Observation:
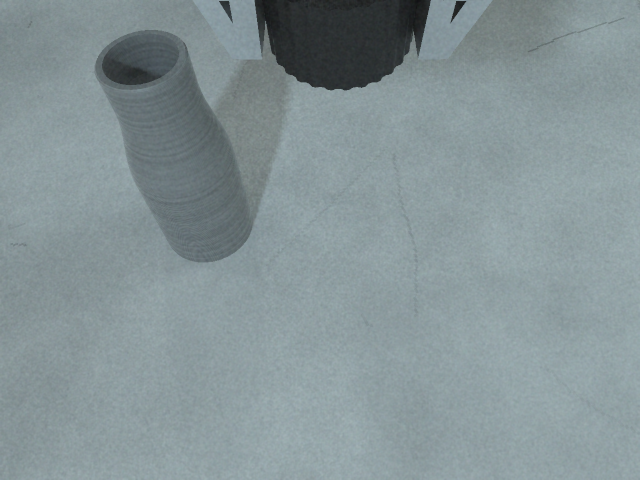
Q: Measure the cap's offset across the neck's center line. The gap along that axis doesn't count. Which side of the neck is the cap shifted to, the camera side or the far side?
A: The camera side, 14 mm.

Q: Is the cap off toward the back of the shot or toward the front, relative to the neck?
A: Toward the front

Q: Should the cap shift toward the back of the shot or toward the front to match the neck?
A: Toward the back

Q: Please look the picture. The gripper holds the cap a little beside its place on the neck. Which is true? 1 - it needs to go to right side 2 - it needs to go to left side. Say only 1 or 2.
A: 2

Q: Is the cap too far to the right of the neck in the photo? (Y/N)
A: Y

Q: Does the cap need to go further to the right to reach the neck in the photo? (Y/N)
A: N

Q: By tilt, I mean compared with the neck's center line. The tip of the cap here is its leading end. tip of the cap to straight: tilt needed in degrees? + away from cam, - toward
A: -8°

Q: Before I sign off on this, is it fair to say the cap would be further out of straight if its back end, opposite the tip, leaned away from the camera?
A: No

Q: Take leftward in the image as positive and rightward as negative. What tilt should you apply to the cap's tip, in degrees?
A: 2°

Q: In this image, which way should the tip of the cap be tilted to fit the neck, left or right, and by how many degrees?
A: Left, 2 degrees
